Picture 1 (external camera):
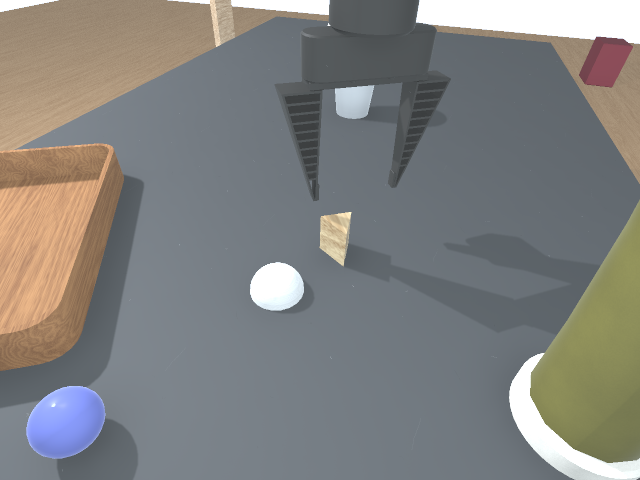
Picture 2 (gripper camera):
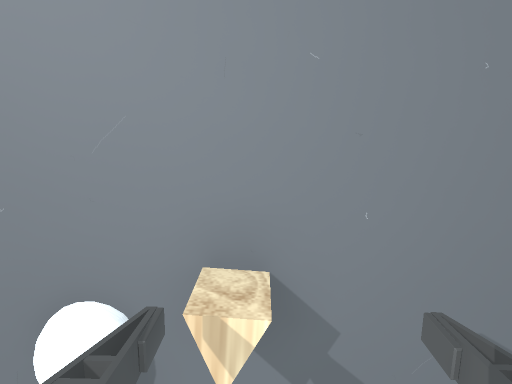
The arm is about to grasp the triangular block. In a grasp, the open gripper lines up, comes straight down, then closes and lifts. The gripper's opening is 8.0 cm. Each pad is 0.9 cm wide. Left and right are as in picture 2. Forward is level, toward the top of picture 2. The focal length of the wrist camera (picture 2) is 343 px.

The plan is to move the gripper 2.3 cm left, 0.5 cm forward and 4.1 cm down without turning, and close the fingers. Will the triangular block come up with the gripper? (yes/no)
no
